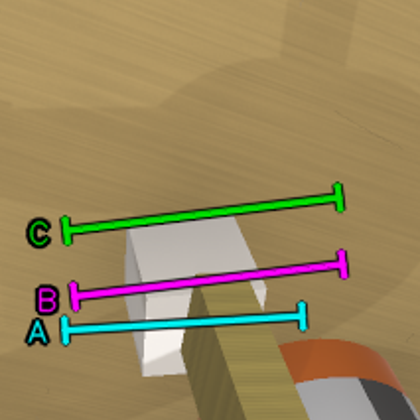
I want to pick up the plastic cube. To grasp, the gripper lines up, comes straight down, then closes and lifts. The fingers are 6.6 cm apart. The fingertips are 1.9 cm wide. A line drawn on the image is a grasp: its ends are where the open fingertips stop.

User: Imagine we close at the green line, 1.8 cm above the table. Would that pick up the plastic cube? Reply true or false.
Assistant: false
